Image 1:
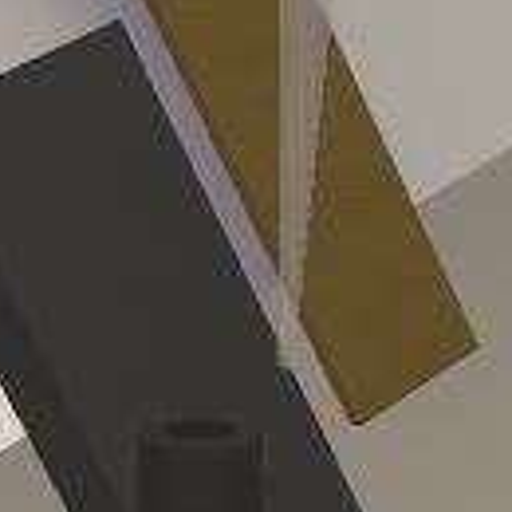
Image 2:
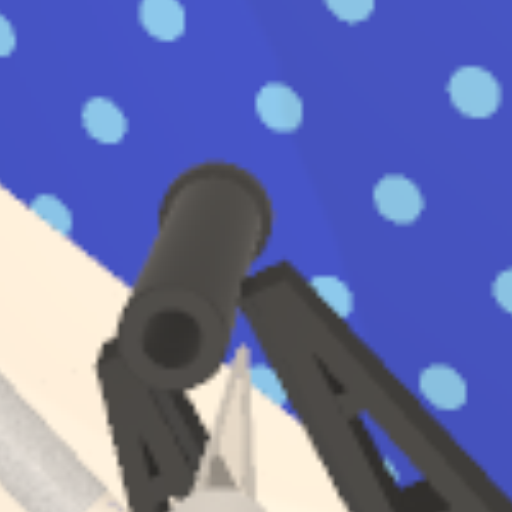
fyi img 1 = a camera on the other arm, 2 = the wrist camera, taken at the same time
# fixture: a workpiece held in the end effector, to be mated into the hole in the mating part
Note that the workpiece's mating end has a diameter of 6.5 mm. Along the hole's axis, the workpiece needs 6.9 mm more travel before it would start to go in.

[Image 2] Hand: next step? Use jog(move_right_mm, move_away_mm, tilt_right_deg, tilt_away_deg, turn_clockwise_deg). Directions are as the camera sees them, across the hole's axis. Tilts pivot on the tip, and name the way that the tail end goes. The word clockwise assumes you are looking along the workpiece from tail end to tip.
jog(-7.8, 3.3, -2, 2, 0)
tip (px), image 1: (285, 365)
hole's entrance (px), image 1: (200, 429)
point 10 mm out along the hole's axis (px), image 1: (200, 325)
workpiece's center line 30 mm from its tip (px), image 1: (304, 35)
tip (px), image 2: (242, 351)
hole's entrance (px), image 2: (171, 339)
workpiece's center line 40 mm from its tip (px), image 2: (226, 482)
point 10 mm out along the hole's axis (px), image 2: (161, 367)
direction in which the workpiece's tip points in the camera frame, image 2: [0.00, -0.24, 0.97]
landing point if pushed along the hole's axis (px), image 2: (247, 333)
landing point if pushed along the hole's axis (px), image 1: (284, 438)
